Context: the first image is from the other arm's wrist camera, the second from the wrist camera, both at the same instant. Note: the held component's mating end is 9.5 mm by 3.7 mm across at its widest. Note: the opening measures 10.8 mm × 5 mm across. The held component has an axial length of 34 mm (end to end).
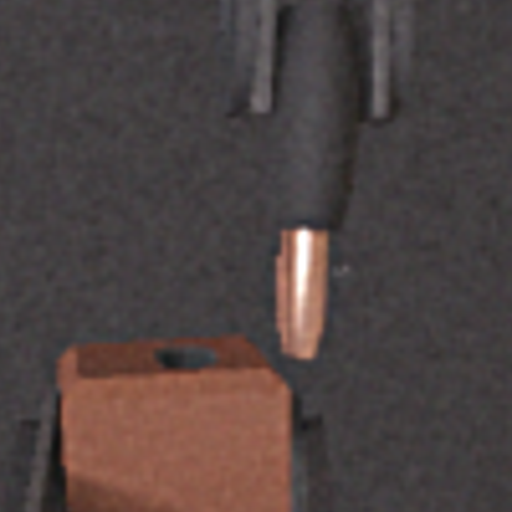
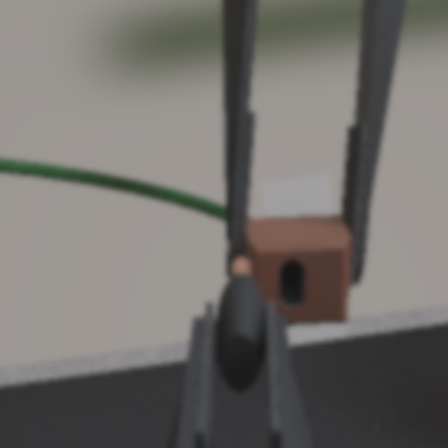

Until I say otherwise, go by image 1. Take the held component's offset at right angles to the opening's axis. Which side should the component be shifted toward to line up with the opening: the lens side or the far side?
the far side
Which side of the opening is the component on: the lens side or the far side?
the lens side
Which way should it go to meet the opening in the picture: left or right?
Left
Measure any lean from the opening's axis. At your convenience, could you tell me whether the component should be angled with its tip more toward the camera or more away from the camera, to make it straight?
Away
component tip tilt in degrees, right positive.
-4
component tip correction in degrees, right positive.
4
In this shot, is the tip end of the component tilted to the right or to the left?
It's tilted to the left.
